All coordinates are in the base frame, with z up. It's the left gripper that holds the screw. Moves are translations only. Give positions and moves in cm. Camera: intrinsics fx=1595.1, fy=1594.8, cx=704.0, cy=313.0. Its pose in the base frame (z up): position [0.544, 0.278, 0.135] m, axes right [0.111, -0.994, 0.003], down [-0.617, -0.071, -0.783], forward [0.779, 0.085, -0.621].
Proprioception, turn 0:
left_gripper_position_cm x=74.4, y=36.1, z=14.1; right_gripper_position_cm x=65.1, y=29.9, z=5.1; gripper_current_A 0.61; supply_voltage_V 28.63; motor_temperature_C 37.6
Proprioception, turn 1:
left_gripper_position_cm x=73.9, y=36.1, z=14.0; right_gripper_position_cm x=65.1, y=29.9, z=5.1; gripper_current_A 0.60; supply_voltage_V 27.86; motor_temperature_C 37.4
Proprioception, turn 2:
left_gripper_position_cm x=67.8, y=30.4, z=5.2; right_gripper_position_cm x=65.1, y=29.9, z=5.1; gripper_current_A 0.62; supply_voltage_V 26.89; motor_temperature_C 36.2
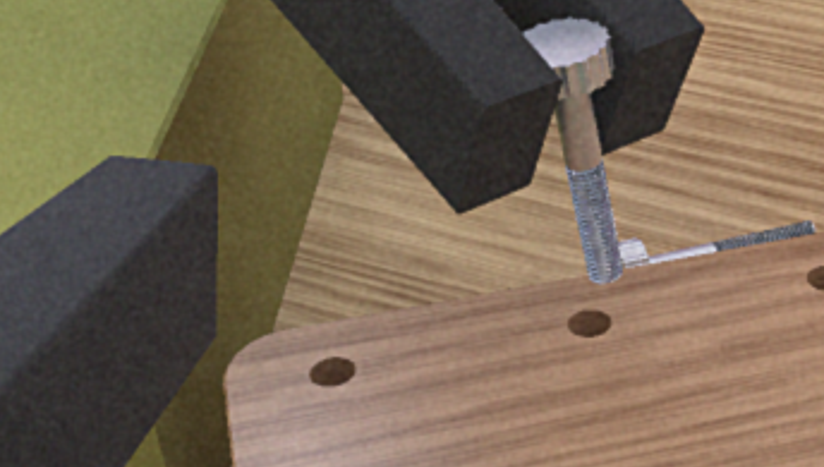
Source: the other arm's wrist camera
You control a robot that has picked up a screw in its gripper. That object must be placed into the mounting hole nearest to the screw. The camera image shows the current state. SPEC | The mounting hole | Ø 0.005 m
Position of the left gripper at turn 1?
x=73.9, y=36.1, z=14.0

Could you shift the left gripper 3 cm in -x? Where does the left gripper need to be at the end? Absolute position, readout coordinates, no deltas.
x=64.8, y=30.4, z=5.2
